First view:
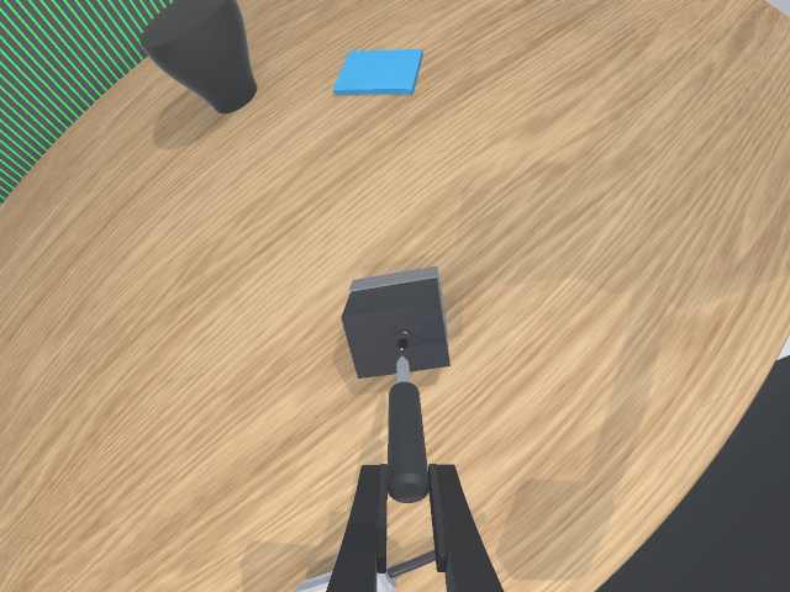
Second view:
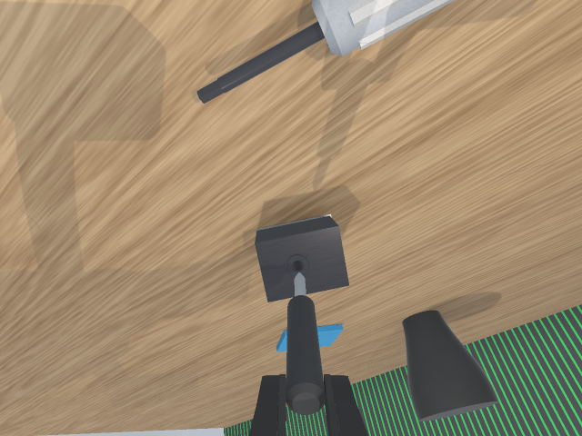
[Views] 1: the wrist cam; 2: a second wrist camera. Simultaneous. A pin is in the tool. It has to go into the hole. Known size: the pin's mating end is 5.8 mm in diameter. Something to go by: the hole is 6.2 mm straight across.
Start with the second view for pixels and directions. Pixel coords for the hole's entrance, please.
(297, 266)
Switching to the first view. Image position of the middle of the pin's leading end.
(402, 356)
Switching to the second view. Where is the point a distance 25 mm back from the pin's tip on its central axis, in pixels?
(300, 294)
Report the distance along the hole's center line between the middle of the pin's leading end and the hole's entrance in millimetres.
12.4 mm
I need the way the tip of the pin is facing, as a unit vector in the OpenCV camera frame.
[0.00, -0.28, 0.96]
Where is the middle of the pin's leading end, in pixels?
(299, 272)
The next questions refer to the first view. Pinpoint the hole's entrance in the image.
(402, 344)
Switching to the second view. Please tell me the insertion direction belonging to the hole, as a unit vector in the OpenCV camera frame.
[-0.05, -0.18, 0.98]
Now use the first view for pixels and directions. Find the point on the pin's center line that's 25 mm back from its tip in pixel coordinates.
(403, 380)
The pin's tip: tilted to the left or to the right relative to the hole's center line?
Left
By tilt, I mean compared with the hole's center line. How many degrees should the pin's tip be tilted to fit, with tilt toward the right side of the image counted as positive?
3°
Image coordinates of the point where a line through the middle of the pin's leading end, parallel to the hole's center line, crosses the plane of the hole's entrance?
(403, 344)
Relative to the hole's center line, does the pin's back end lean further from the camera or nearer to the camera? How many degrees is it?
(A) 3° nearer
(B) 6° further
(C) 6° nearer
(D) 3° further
C
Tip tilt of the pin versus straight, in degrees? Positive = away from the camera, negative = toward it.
+6°
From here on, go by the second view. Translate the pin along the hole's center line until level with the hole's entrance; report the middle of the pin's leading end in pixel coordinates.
(297, 266)
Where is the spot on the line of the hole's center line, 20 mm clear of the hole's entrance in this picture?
(300, 277)
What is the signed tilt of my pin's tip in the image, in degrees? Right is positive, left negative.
4°
